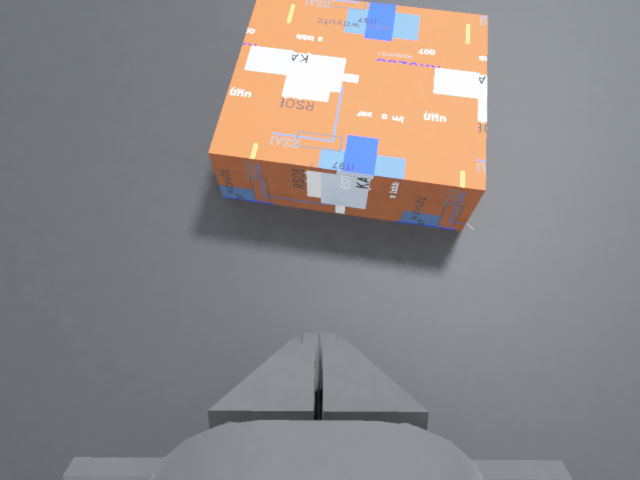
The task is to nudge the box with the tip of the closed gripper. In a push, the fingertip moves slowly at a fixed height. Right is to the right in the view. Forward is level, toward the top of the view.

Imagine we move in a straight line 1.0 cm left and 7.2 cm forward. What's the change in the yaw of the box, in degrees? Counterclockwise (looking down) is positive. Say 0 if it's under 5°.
-13

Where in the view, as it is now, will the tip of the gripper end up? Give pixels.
(292, 166)

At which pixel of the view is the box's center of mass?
(356, 105)
